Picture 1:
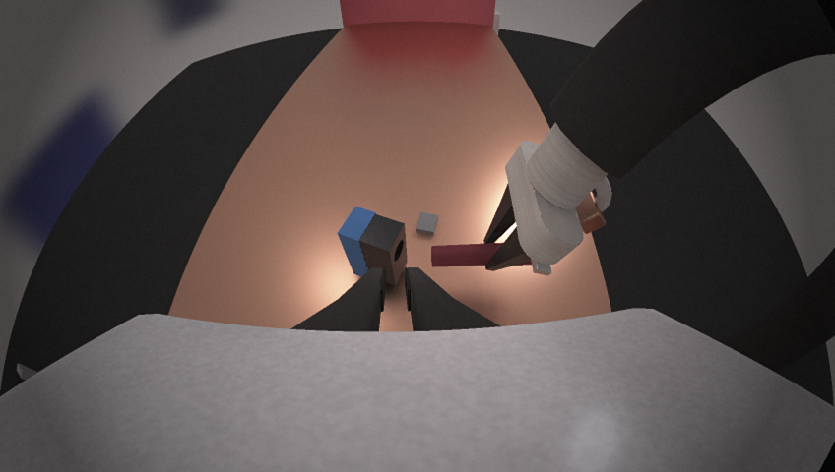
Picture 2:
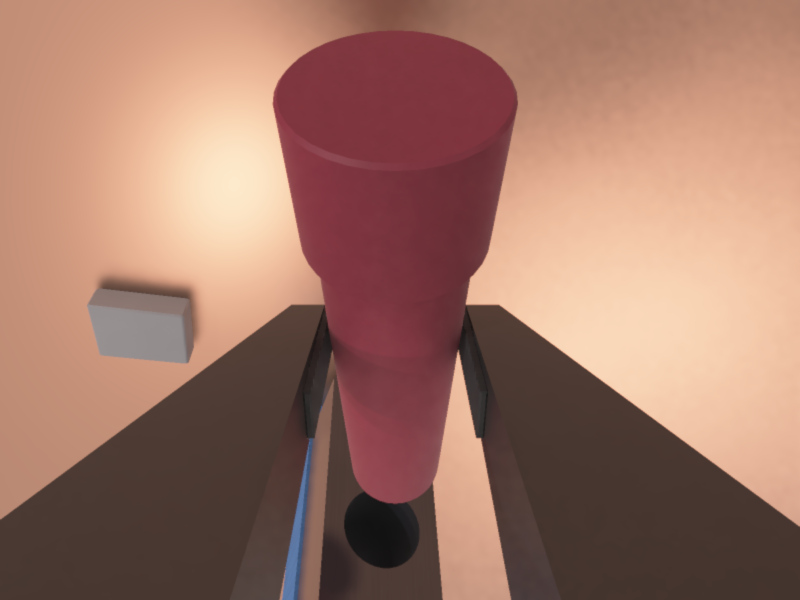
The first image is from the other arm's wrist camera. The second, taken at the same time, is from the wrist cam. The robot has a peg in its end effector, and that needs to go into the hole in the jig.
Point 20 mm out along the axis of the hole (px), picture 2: (403, 496)
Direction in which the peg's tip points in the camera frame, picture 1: [-0.98, 0.05, 0.21]
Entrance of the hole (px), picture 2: (382, 526)
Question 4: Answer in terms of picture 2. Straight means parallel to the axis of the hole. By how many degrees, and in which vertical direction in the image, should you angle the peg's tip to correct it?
10° down
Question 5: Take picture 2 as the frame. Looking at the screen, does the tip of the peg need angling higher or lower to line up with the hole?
Lower
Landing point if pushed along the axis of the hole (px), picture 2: (358, 518)
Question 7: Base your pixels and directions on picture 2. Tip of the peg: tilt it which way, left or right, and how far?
18° to the left
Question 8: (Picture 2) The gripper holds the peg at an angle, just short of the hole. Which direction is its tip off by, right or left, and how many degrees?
Right, 18 degrees
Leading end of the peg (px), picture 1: (432, 256)
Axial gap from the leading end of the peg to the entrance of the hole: 36 mm
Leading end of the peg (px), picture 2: (395, 459)
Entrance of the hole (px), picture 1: (398, 250)
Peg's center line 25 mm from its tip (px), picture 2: (395, 418)
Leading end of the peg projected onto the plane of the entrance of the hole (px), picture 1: (401, 245)
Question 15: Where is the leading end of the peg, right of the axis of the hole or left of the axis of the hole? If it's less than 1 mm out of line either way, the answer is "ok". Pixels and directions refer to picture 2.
Left
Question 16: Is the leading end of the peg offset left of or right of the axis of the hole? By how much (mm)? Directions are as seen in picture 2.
Left, 8 mm
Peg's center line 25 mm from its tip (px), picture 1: (455, 255)
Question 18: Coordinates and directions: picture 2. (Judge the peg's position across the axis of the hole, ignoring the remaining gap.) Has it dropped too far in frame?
No
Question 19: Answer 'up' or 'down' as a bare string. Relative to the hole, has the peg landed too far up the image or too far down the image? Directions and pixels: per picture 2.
up
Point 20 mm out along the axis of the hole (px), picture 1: (415, 256)
